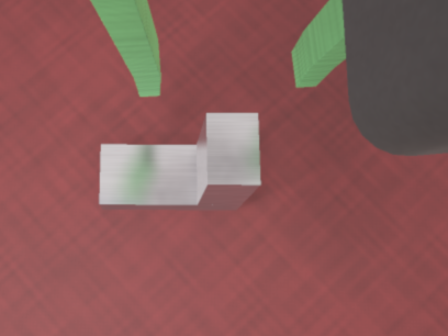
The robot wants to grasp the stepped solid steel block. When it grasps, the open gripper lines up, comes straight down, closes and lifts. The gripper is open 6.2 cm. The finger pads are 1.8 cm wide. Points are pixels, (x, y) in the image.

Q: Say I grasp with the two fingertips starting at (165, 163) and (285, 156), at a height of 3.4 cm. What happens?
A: It's held firmly, and lifts cleanly.
